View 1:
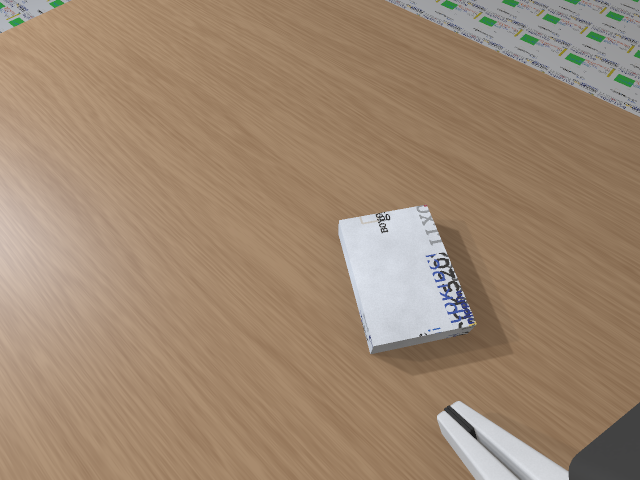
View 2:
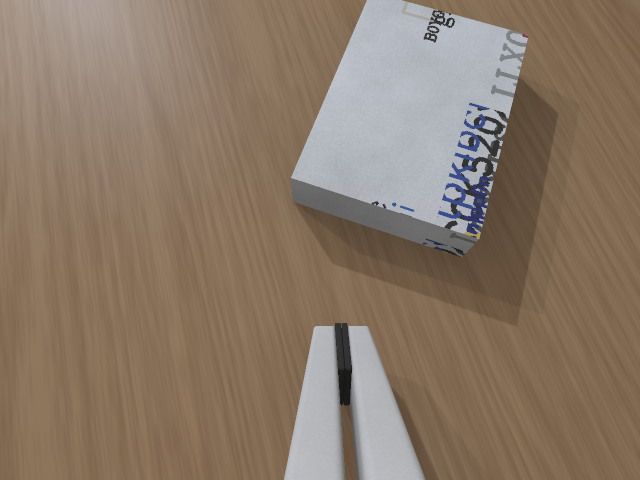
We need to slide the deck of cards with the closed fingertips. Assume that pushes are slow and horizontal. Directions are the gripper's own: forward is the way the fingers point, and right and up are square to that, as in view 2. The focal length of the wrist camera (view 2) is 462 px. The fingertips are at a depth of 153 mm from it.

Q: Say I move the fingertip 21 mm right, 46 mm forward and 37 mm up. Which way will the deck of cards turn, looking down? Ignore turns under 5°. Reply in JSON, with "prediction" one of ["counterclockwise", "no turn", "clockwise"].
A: {"prediction": "no turn"}

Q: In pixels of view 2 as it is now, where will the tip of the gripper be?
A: (392, 183)

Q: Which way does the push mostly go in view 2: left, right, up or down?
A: up

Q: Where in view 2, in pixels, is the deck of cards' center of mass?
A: (413, 116)

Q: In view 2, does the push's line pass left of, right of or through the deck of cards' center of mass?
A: Through it
